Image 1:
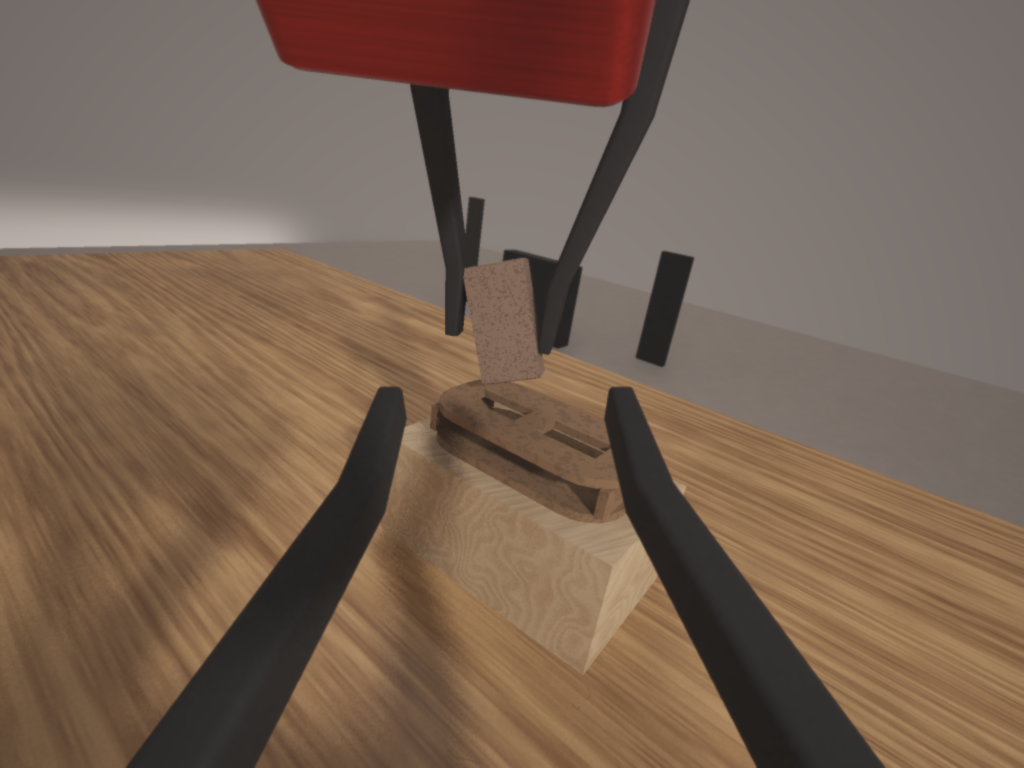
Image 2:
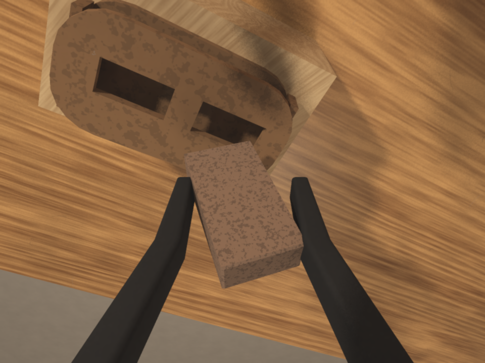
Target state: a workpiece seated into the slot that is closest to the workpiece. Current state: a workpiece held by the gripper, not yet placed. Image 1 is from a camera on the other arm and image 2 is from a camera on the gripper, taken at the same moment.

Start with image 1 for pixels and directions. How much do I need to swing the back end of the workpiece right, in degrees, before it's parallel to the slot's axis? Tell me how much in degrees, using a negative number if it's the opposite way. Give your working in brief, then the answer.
Tip at (514,378)
30 mm back along its center line: (500,295)
If it were straight, that would be at (526,297)
The difference has a component of 25.9 px left
At about 2.89 px/mm, that's 25.9 / 2.89 = 9.0 mm
Its back end leans asin(9.0 / 30) = 17° that way, so its tip points right
Answer: 17

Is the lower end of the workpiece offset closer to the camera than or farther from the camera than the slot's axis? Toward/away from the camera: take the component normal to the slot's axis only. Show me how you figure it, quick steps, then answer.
Image 1: tip at (514,378), slot at (499,404)
Image 2: tip at (217,158), slot at (228,129)
Let g be the gap along the axis, d the offset away from image 1's camera, and s the offset to the right in image 1
s ≈ 4.1 mm
In image 1 it looks 9.9 mm out along the axis: 0.91 g + 0.42 d - 0.01 s = 9.9
In image 2 it looks 9.4 mm out along the axis: 0.5 g + 0.84 d + 0.21 s = 9.4
Solving: g = 8.6 mm, d = 5.1 mm
Answer: Farther

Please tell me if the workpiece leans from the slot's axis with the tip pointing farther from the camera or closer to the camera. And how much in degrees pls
Closer, 11 degrees

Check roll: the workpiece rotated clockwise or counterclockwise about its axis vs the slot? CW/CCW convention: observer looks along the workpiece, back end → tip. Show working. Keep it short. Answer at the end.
Across its tip, its midline runs from (487,381) to (541,375)
Matched to the slot, that would run from (493,379) to (536,378)
So it's rolled about 26° counterclockwise
Answer: Counterclockwise

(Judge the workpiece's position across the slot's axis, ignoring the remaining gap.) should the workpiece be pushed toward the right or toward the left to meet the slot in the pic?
toward the left
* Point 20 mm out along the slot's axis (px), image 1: (506,352)
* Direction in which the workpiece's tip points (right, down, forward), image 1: [0.16, 0.96, 0.21]
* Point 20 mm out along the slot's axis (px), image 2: (225,165)
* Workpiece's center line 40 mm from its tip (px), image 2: (262,263)
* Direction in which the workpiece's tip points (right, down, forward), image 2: [-0.32, -0.69, 0.65]
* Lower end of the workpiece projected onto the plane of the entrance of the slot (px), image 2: (219,144)
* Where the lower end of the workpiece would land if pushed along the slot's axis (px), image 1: (511,400)
